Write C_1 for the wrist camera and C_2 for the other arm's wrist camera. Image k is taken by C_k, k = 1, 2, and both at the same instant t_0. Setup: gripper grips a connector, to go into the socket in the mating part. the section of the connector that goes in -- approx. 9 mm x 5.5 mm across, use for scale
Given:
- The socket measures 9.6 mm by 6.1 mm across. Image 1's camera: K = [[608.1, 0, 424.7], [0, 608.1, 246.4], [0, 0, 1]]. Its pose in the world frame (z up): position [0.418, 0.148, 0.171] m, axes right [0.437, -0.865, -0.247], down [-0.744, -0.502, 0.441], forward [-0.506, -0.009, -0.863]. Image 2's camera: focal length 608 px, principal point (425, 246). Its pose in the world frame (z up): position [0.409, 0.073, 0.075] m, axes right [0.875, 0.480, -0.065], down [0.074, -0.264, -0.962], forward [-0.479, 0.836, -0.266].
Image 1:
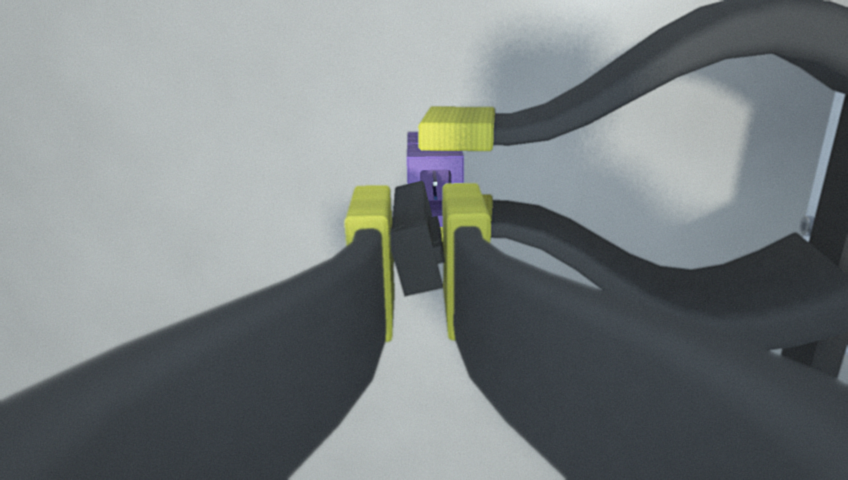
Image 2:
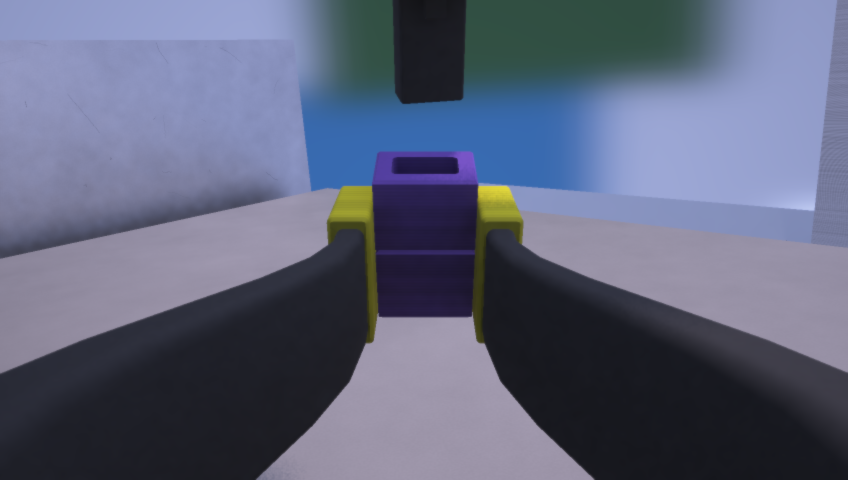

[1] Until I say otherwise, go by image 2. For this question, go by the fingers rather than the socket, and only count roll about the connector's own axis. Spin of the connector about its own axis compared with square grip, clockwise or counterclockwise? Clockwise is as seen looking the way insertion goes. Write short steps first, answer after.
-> Across its tip, its midline runs from (397, 99) to (459, 95)
Square in the fingers, that would run from (397, 97) to (460, 97)
So it's rolled about 12° counterclockwise
So: Counterclockwise
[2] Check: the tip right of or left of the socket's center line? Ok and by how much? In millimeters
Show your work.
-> Tip at (428, 97), socket at (425, 165)
Gap along the axis ≈ 8.8 mm
Pushed straight in, it lands at (428, 154)
Its miss has a component of 3.3 px right
Scale that way ≈ 6.77 px/mm
Offset = 3.3 / 6.77 = 0.5 mm
So: 0.5 mm right
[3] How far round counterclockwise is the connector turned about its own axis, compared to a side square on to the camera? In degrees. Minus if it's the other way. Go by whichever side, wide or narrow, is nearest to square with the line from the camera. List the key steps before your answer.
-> Across its tip, its midline runs from (397, 99) to (459, 95)
Square to the camera, that would run from (397, 96) to (460, 97)
So it's rolled about 13° counterclockwise
So: 13
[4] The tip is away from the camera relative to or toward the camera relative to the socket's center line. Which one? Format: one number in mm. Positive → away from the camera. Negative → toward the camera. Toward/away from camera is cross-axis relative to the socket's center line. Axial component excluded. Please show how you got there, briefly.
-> Image 2: tip at (428, 97), socket at (425, 165)
Image 1: tip at (414, 205), socket at (435, 193)
Let g be the gap along the axis, d the offset away from image 2's camera, and s the offset to the right in image 2
s ≈ 0.5 mm
In image 2 it looks 9.7 mm out along the axis: 0.92 g + 0.4 d = 9.7
In image 1 it looks -4.1 mm across the axis (right is positive): -0.99 d + 0.1 s = -4.1
Solving: g = 8.7 mm, d = 4.2 mm
So: 4.2
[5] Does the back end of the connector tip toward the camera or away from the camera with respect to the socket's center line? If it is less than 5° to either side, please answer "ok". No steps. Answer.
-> ok
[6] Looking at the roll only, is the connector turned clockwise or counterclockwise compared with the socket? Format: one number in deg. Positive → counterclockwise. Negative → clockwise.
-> 12
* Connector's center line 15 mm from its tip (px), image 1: (415, 236)
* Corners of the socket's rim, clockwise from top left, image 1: (419, 169), (451, 169), (451, 215), (420, 216)
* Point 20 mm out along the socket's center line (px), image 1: (440, 230)
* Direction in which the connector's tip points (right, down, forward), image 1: [-0.02, -0.39, 0.92]
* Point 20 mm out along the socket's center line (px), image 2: (425, 20)
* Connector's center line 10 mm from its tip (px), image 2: (428, 23)
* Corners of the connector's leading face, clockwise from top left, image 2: (394, 93), (454, 89), (464, 100), (401, 105)
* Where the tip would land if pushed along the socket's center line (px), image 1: (414, 191)
